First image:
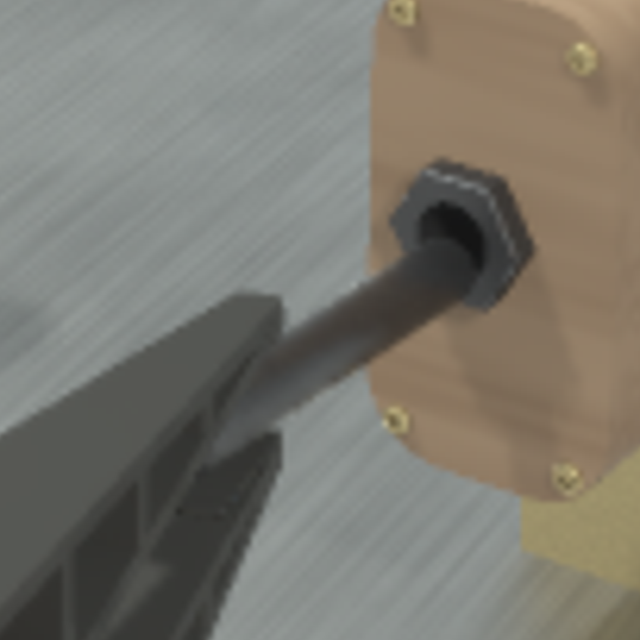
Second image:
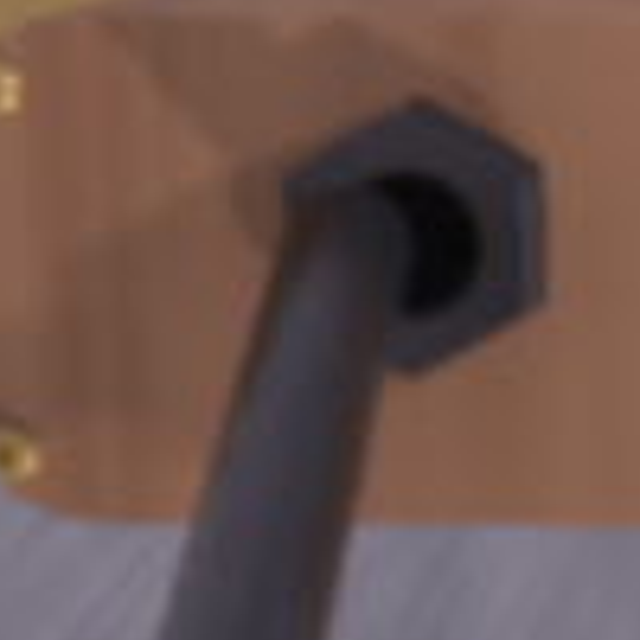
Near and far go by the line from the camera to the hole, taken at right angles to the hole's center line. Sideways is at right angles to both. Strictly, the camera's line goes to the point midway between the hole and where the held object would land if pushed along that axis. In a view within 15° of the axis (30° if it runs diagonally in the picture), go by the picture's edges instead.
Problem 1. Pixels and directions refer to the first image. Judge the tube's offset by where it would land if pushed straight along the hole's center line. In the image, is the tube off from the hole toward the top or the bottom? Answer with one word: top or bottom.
bottom

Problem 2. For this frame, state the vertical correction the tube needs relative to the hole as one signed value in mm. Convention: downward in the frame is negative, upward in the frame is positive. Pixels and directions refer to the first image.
+2.7 mm

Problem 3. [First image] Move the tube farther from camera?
No

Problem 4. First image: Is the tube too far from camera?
Yes

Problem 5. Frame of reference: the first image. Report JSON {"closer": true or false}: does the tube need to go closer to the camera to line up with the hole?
{"closer": true}

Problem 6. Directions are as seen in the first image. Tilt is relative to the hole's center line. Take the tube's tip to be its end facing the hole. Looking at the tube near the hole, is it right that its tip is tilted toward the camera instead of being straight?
No

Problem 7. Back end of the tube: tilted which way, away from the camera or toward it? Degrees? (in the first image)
Toward the camera, 17°

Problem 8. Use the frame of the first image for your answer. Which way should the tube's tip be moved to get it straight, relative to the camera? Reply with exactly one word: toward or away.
toward
